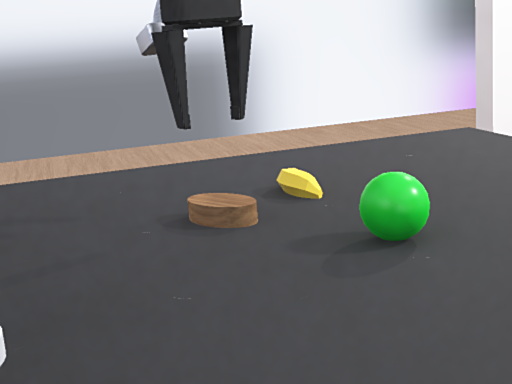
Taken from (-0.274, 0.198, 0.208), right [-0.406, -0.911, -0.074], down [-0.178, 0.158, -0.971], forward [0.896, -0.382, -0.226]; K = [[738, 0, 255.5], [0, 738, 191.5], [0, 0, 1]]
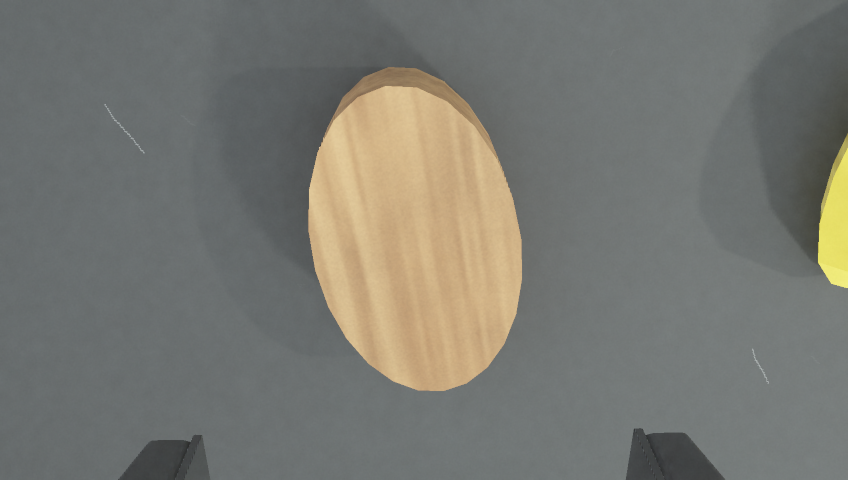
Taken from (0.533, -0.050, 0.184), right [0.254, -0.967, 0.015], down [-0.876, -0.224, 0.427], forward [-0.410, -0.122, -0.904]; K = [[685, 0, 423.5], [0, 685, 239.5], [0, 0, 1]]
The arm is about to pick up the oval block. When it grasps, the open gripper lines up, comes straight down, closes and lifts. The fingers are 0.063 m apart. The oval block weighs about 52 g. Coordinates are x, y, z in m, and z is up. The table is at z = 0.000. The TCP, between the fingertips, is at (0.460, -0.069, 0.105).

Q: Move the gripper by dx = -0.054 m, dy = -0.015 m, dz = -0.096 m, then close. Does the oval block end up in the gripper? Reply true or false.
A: false
